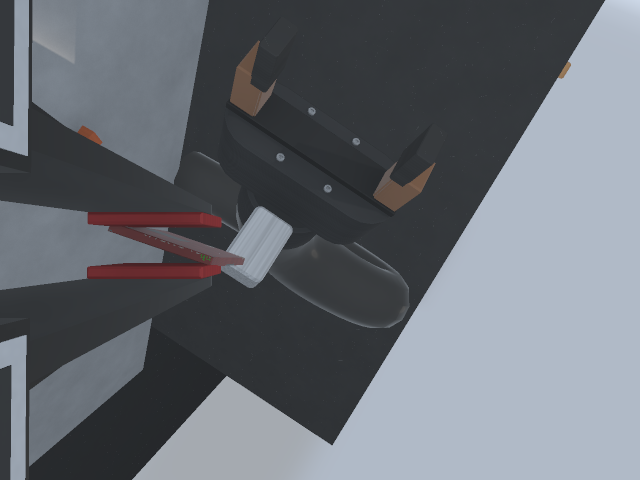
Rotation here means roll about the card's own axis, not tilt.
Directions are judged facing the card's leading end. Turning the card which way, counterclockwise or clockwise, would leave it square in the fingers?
Clockwise
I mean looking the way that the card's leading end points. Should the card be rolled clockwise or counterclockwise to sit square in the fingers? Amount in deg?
19 degrees counterclockwise
